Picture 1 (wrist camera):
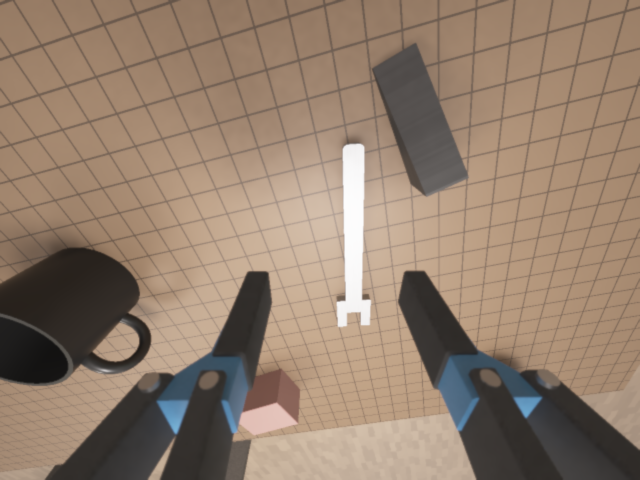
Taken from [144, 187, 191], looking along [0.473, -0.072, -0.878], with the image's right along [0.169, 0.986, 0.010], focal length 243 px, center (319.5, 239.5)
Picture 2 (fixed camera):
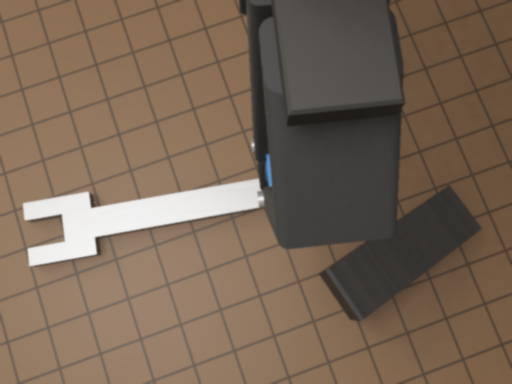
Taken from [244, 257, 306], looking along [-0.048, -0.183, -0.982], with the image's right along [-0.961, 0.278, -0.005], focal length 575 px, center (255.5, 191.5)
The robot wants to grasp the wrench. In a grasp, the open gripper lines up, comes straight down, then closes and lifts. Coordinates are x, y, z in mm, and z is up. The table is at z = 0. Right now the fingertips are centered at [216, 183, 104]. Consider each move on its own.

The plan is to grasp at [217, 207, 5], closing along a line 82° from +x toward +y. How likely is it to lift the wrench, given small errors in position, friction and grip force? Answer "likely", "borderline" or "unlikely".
likely

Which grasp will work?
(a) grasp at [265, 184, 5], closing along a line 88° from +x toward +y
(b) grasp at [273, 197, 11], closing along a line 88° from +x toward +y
(a)

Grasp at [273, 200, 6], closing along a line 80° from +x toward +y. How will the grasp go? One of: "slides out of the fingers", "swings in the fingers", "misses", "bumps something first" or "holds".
holds

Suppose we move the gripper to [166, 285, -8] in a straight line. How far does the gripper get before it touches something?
About 103 mm

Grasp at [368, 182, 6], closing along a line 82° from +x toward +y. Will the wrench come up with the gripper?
No

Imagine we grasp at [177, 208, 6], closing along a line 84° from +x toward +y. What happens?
A finger hits the wedge on the way in.
